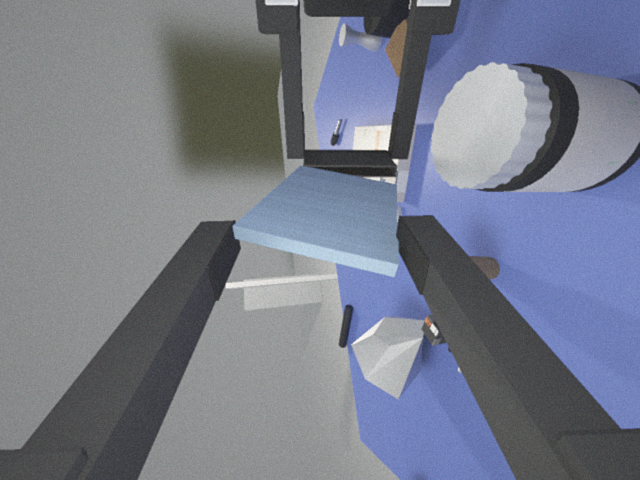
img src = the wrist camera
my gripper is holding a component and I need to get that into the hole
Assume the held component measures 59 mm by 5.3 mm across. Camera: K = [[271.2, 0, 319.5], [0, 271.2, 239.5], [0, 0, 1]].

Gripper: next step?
Swing the component's tail end 12 degrees right and 5 degrees farther from the camera, pivoting on its leading end. Twist it 7 degrees counterclockwise, as seen from its tail end. Shift the component 3.2 mm right and 1.9 mm farther from the camera. Then guide it straight in.
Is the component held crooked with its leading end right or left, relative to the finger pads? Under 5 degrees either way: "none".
Right
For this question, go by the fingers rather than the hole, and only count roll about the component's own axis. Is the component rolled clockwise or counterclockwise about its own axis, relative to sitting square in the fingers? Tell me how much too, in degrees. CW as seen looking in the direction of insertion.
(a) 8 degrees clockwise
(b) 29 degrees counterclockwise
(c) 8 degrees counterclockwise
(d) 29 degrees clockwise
a
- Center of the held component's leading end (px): [346, 178]
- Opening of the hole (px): [349, 171]
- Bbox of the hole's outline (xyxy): [304, 166, 395, 175]
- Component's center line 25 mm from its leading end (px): [339, 192]
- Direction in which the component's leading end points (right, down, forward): [0.23, -0.49, 0.84]
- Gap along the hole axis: 17.2 mm
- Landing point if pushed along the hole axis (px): [344, 170]
